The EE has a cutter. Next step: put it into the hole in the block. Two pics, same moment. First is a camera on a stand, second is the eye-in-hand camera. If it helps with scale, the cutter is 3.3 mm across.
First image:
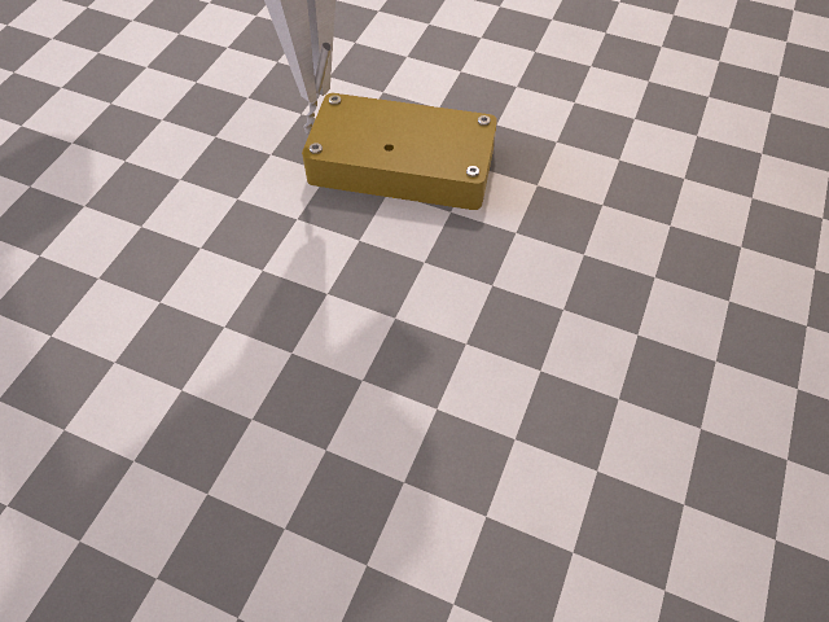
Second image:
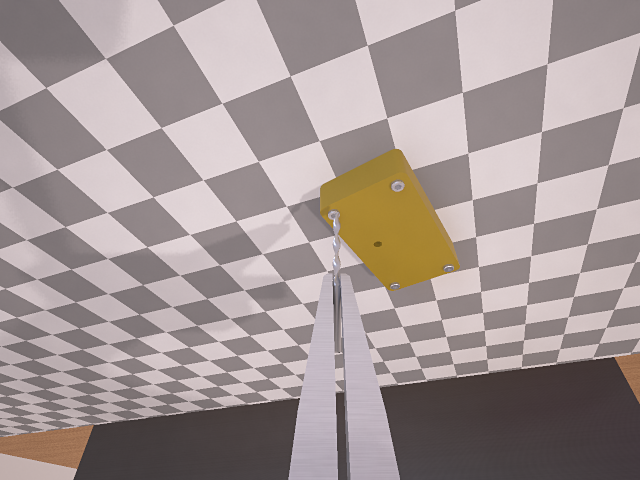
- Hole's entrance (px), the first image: (388, 147)
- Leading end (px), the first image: (306, 130)
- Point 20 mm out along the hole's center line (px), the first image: (387, 110)
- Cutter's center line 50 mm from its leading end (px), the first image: (323, 58)
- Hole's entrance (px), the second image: (377, 244)
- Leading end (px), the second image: (336, 213)
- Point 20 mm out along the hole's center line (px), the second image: (382, 277)
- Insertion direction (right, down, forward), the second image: [0.00, -0.76, 0.65]
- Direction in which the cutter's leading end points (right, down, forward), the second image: [0.02, -0.95, 0.31]
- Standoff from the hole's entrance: 6 mm
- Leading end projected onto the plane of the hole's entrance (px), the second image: (336, 203)
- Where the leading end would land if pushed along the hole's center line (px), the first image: (308, 141)
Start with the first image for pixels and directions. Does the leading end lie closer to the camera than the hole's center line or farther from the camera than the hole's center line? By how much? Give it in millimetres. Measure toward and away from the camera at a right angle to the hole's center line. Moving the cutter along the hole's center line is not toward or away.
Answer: Farther, 8 mm
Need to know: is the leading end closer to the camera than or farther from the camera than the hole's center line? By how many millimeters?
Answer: Farther, 8 mm
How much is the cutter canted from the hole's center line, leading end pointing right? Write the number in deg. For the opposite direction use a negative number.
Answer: -13.0
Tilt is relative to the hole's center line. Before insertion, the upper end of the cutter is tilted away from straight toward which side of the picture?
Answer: Right
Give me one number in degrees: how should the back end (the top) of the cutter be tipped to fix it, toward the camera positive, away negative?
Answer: -18.4°
